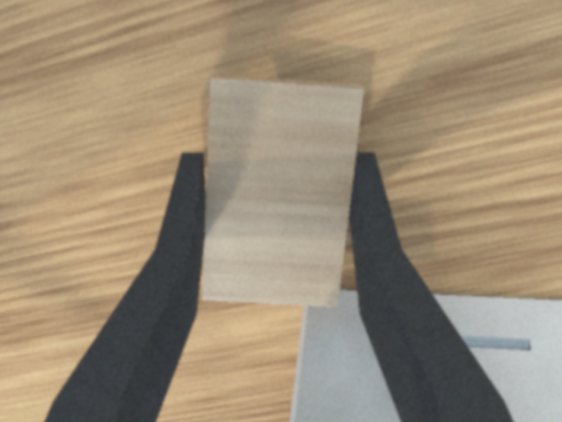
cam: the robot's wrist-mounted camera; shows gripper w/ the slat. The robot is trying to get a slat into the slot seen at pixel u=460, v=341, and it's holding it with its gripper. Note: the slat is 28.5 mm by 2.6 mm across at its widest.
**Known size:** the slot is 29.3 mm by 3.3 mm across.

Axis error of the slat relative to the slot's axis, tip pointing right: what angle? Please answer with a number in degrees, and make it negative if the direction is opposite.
-6

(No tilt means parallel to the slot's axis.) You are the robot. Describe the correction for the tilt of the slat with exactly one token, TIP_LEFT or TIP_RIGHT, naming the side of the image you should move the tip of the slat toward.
TIP_RIGHT

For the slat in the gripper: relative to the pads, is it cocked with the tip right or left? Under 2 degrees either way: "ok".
left

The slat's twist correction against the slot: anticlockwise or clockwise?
The twist correction is clockwise.

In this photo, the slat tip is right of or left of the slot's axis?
left

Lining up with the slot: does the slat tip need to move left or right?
right

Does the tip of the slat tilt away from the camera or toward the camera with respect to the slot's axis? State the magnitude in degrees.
10 degrees toward

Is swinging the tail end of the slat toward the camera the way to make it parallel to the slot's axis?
yes
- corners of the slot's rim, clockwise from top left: (391, 331), (529, 338), (531, 350), (391, 343)
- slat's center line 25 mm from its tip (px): (278, 198)
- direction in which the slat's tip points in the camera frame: [-0.07, 0.91, 0.41]

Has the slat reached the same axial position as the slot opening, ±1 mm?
no
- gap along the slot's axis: 10.5 mm
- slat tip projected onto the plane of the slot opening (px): (272, 334)
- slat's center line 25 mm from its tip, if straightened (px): (262, 209)
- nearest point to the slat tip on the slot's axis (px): (463, 306)
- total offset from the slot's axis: 40.4 mm
